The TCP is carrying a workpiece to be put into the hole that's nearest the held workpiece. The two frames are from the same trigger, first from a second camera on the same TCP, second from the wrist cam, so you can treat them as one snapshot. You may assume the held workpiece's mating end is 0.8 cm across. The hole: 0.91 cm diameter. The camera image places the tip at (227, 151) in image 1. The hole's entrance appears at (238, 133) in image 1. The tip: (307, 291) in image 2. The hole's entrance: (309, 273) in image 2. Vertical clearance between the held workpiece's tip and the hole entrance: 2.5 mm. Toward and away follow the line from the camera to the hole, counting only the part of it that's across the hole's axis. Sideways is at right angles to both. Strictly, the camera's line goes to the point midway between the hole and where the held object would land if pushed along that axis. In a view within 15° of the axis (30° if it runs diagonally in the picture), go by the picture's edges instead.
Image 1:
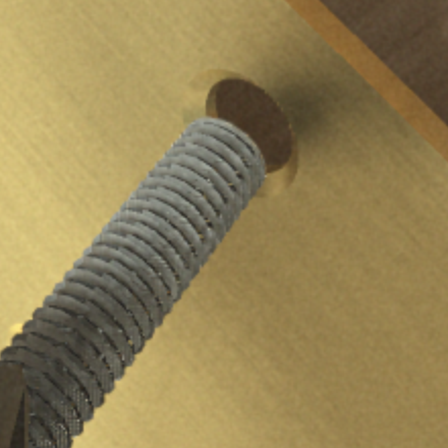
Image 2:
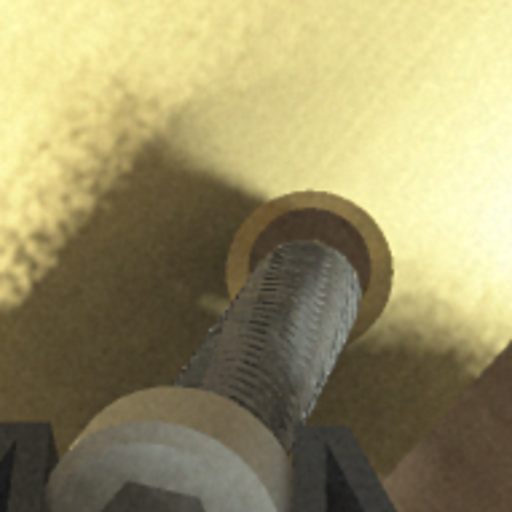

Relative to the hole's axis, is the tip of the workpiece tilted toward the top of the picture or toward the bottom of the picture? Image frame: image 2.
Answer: Up
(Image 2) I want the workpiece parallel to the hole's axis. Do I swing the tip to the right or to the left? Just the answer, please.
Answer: Left
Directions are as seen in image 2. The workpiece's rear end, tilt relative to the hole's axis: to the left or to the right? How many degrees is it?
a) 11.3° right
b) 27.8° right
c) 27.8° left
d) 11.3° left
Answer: d
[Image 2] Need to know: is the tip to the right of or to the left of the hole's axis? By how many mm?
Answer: Left, 0.2 mm
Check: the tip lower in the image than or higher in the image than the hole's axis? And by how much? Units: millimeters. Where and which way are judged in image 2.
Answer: Lower, 0.7 mm
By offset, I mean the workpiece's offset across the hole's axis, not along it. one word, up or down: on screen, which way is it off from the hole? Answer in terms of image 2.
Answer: down
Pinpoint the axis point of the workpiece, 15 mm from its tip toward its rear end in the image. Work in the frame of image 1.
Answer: (127, 280)
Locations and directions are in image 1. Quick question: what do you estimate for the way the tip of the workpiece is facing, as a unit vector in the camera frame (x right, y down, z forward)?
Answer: [0.56, -0.53, 0.64]
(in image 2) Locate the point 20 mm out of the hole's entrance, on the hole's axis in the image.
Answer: (314, 352)
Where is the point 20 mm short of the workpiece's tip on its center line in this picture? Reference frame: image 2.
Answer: (246, 393)
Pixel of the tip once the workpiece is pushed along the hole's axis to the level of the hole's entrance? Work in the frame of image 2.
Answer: (307, 282)
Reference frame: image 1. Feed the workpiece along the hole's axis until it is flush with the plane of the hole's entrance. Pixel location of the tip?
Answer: (244, 137)
